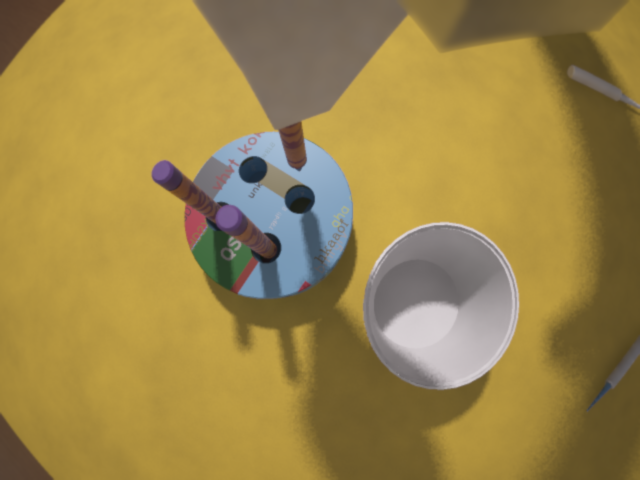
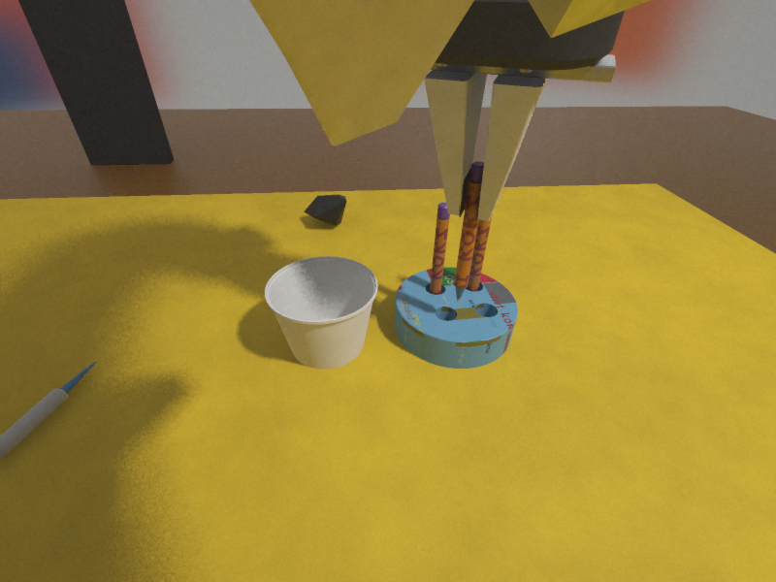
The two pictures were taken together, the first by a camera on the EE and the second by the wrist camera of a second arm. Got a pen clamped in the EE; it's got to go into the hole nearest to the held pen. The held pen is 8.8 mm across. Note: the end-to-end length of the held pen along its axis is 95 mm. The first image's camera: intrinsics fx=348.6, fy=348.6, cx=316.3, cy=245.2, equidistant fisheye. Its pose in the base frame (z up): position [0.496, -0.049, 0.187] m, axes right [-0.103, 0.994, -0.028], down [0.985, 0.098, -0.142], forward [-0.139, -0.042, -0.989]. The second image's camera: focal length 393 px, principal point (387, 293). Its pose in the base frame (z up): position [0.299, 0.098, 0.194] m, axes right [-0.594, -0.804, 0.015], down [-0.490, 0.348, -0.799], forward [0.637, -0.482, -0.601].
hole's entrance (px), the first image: (299, 199)
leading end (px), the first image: (299, 171)
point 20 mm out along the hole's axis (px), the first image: (296, 187)
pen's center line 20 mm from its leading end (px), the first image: (296, 155)
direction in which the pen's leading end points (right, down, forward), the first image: [0.03, 0.14, 0.99]
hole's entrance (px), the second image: (445, 313)
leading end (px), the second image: (457, 302)
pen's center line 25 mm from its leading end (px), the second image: (462, 272)
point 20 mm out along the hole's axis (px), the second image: (448, 291)
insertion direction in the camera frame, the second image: [-0.01, 0.80, 0.60]
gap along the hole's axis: 16.3 mm
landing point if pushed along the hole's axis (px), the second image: (455, 320)
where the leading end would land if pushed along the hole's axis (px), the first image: (301, 181)
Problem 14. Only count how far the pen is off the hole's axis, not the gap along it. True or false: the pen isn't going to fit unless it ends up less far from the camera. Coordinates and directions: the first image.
True
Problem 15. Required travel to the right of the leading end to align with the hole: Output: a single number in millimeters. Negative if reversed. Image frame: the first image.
-3.2
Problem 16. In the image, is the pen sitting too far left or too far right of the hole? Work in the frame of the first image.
Right
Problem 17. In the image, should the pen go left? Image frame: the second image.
Yes
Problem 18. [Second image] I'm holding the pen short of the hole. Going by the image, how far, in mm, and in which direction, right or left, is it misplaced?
7.1 mm, right
